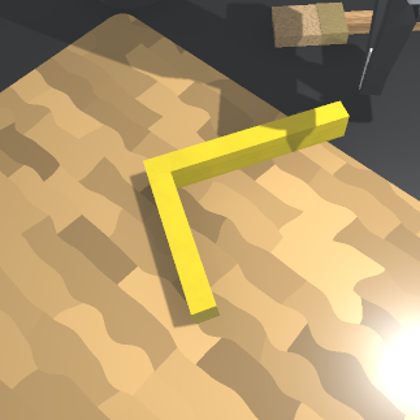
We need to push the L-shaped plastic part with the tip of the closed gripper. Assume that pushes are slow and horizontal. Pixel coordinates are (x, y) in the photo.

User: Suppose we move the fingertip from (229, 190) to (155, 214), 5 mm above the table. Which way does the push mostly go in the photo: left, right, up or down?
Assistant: left

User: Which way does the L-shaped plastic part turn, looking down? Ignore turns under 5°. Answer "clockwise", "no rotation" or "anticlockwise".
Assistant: no rotation
